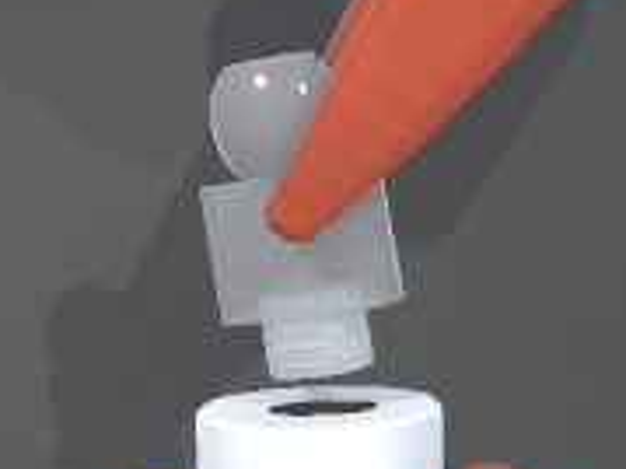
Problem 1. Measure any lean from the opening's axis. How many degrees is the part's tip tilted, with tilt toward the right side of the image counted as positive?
8°
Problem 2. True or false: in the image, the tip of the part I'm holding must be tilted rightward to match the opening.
False
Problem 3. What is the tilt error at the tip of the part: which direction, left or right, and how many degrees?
Right, 8°
